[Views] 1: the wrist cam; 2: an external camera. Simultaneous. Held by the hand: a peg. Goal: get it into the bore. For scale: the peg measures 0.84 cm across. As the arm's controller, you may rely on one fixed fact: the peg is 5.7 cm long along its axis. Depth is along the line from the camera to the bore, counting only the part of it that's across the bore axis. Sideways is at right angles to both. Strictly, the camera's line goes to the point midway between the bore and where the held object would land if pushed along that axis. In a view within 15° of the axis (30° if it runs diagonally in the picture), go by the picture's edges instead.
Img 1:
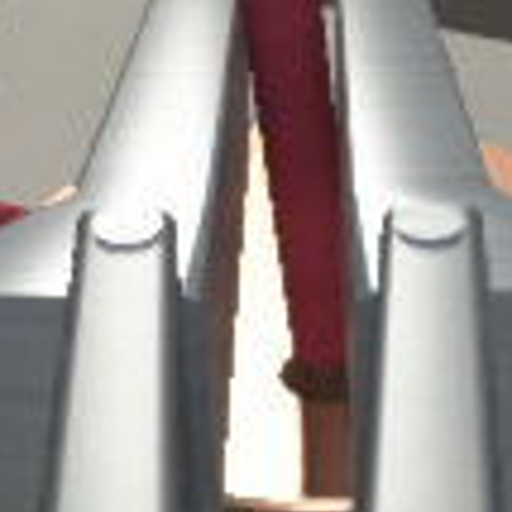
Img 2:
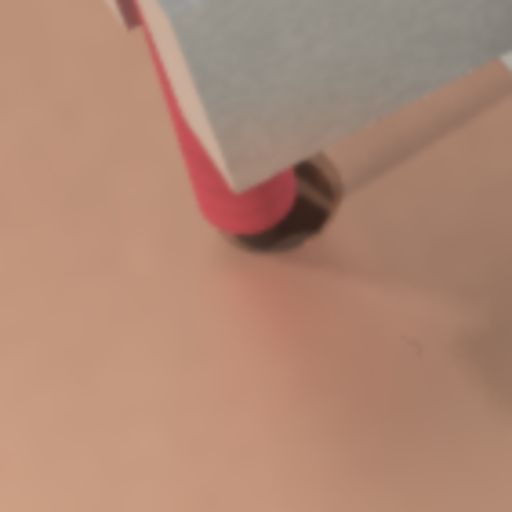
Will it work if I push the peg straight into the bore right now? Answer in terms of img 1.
Not yet. Tilt the peg's rear end 5° right, pivoting on its leading end. Move the peg 2.2 mm to the near side. Then slide it straight in.
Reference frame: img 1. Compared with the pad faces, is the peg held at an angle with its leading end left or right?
right
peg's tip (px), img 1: (327,351)
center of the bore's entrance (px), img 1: (326,374)
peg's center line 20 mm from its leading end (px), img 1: (308,210)
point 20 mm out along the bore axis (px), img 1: (324,230)
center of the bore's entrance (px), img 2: (276,197)
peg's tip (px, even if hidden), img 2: (248,197)
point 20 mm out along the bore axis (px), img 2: (224,59)
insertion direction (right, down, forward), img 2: [0.08, 0.55, 0.83]
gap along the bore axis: 1.8 mm
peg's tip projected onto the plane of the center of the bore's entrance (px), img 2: (252,208)
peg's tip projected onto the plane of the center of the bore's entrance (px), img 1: (327,363)
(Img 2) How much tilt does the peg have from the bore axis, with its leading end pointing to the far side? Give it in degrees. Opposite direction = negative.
5
